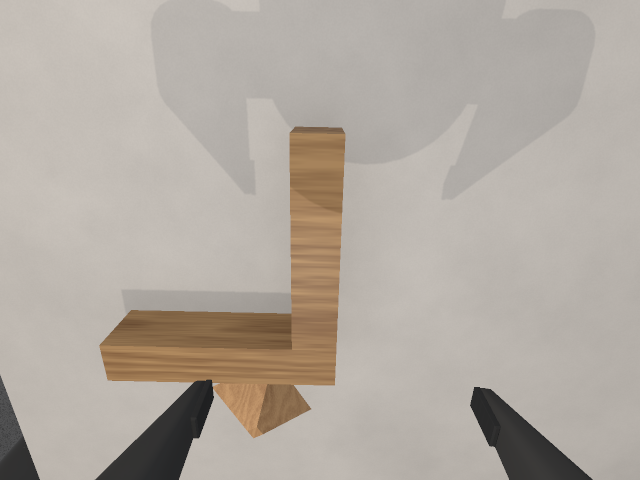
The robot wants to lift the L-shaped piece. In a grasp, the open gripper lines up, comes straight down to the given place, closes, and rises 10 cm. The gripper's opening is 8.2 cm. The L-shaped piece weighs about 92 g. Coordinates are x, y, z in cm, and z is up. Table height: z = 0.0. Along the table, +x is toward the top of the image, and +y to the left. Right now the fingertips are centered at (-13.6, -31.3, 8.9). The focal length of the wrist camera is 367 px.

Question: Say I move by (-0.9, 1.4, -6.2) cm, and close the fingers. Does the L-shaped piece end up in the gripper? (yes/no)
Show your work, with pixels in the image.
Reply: Open fingertips: (223, 308) and (393, 312)
Their height above the table: 2.7 cm
Way in: clear.
The fingers overlap it by 0.5 cm from their tips.
Width at the pads: 2.1 cm
Once gripped, the pads press on it head-on.
Weight: about 92 g
Center of mass: (266, 299), 2.6 cm horizontally from the middle of where it's gripped
The pads can hold that.
Answer: yes
